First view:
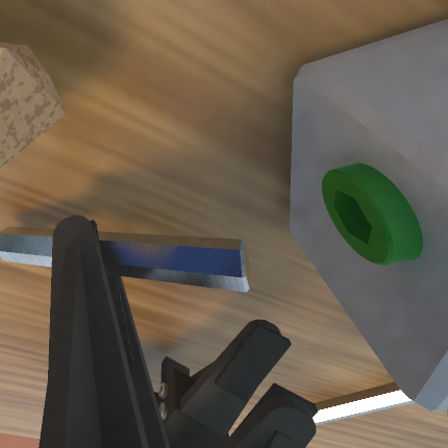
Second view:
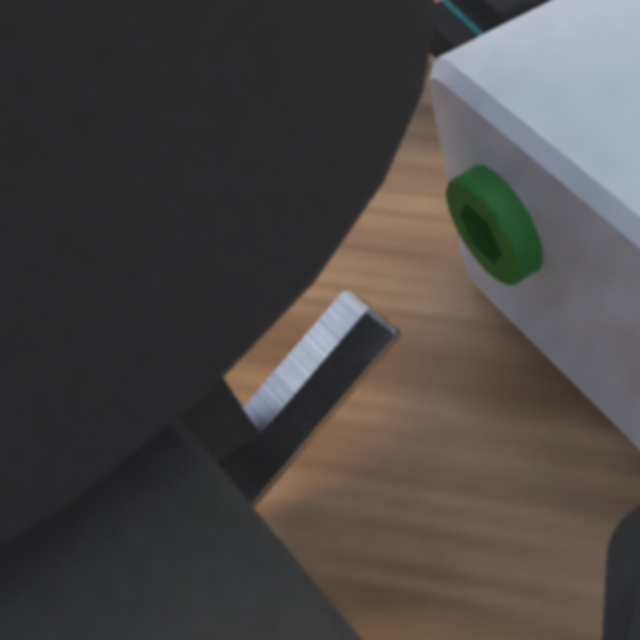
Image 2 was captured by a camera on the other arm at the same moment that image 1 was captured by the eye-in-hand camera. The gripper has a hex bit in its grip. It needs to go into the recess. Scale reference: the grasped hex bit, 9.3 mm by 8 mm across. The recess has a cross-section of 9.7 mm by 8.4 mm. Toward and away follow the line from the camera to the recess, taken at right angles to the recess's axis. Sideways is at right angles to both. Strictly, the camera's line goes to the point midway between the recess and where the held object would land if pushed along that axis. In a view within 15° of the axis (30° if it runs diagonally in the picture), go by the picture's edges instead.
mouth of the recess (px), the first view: [351, 216]
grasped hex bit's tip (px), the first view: [247, 265]
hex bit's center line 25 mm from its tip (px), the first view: [118, 253]
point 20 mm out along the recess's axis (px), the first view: [229, 242]
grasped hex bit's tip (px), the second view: [375, 310]
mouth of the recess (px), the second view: [480, 234]
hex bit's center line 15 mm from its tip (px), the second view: [294, 406]
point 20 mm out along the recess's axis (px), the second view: [351, 312]
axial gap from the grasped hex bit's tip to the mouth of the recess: 18 mm
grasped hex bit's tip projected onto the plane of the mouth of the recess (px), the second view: [496, 236]
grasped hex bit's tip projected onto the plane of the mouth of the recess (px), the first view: [360, 242]
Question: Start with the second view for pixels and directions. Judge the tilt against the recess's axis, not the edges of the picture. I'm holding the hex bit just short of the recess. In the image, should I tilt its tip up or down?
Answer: Down
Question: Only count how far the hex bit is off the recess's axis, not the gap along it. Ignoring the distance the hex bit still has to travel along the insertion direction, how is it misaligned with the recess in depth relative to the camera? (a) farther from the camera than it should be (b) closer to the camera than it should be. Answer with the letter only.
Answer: b
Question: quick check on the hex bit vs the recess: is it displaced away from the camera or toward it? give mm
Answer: toward the camera, 5 mm
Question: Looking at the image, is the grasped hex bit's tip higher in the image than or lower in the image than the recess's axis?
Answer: lower
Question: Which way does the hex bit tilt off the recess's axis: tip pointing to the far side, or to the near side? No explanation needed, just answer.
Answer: near side
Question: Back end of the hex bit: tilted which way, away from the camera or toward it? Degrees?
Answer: Away from the camera, 15°
